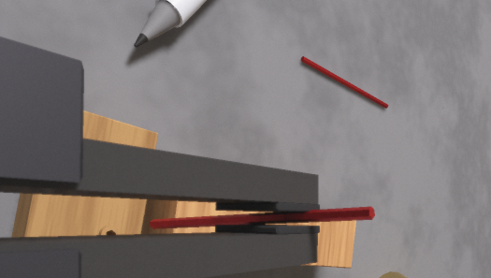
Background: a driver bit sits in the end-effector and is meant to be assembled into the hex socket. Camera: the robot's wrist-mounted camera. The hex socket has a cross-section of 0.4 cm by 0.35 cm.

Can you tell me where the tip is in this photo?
(153, 224)

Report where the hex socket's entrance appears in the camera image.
(110, 235)

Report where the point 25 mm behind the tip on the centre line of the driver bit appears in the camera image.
(207, 221)

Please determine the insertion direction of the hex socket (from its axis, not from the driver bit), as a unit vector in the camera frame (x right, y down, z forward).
[-0.70, -0.04, 0.71]

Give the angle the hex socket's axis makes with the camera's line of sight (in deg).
21

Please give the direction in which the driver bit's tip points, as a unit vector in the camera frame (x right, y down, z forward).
[-0.85, 0.04, 0.52]

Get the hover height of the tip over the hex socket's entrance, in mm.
25

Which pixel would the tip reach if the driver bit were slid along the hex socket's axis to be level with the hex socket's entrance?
(122, 220)

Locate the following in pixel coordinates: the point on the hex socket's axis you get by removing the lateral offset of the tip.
(140, 240)

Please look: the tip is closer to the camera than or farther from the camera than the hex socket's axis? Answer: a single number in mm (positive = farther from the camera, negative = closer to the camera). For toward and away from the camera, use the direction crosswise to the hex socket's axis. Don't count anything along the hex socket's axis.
3

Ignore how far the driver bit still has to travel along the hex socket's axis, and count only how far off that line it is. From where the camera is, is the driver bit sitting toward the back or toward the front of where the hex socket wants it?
back

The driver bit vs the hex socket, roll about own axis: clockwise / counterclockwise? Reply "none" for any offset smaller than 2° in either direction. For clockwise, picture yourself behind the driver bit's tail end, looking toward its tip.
counterclockwise

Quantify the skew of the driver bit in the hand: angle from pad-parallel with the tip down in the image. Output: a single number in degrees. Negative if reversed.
3

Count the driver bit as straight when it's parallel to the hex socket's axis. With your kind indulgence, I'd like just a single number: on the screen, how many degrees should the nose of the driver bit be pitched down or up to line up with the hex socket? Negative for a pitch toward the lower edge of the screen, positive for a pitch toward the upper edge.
+7°

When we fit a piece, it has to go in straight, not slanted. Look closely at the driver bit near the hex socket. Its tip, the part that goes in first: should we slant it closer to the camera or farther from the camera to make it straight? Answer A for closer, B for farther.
B

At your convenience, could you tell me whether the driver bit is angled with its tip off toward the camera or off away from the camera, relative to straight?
Toward
